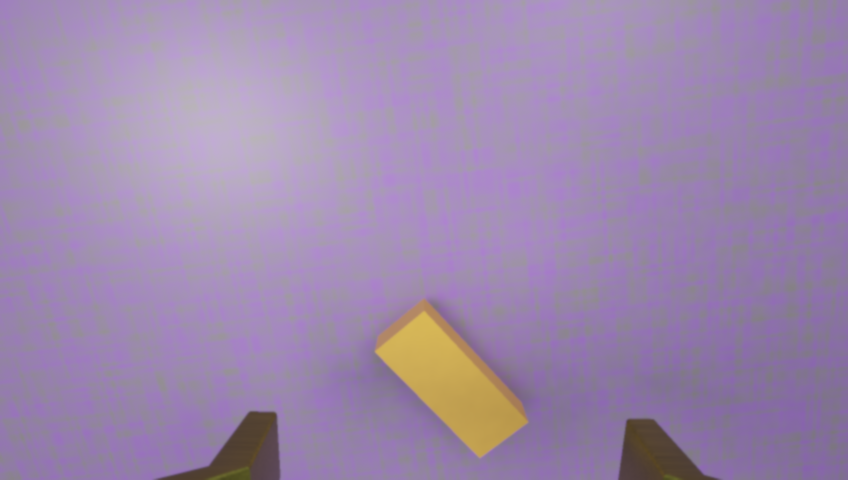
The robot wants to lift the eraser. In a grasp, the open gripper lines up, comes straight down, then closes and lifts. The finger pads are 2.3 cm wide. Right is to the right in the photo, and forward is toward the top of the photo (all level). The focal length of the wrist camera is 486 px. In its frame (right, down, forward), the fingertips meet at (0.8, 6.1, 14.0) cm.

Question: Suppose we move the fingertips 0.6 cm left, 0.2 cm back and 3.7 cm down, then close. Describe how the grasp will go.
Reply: It's held firmly, and lifts cleanly.

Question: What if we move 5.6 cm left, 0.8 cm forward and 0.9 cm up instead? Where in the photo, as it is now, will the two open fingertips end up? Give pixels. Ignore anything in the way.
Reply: (55, 440) and (427, 447)

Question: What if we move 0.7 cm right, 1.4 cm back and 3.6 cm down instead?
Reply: (329, 414) and (599, 420)
